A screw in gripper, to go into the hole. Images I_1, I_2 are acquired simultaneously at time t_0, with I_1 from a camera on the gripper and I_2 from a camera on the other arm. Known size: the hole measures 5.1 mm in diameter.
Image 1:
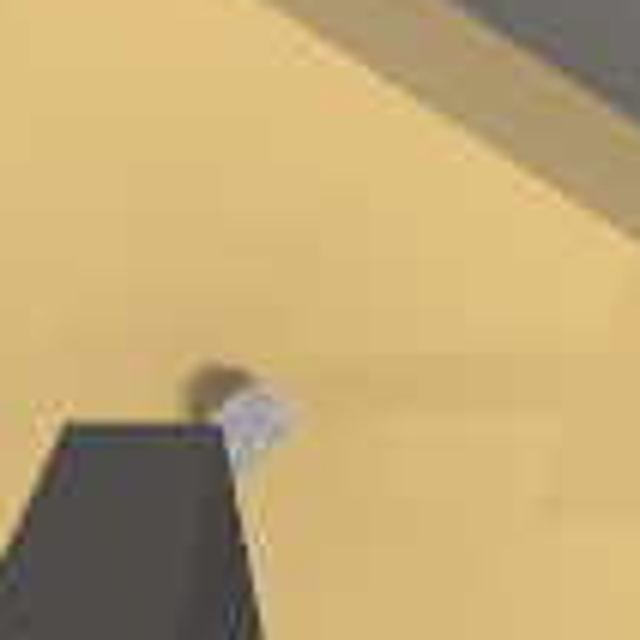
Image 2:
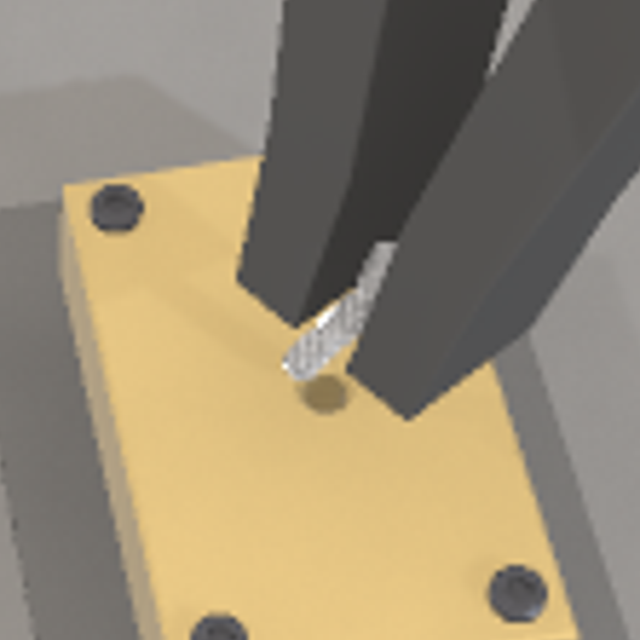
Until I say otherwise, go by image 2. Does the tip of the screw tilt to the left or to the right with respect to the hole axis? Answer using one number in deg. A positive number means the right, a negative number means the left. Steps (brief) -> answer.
Tip at [298, 365]
20 mm back along its center line: [374, 295]
If it were straight, that would be at [315, 265]
The difference has a component of 62.7 px to the right
At about 9.64 px/mm, that's 62.7 / 9.64 = 6.5 mm
Its back end leans asin(6.5 / 20) = 19° that way, so its tip points to the left
Final answer: -19
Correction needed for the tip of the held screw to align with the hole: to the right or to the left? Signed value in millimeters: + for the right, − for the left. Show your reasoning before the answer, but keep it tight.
Tip at [298, 365], hole at [324, 389]
Gap along the axis ≈ 2.5 mm
Pushed straight in, it lands at [296, 376]
Its miss has a component of 29.9 px to the left
Scale that way ≈ 8.92 px/mm
Offset = 29.9 / 8.92 = 3.4 mm
Final answer: +3.4
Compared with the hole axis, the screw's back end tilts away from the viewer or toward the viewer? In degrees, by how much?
Toward, 5 degrees
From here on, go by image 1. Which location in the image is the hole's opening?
[224, 411]
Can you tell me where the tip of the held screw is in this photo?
[264, 412]
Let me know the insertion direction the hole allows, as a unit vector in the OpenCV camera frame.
[0.11, -0.44, 0.89]
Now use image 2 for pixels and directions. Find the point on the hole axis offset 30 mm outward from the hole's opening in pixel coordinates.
[354, 237]
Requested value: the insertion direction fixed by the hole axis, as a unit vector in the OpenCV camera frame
[0.03, 0.48, 0.88]
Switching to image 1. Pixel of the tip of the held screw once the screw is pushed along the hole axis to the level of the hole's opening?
[274, 396]
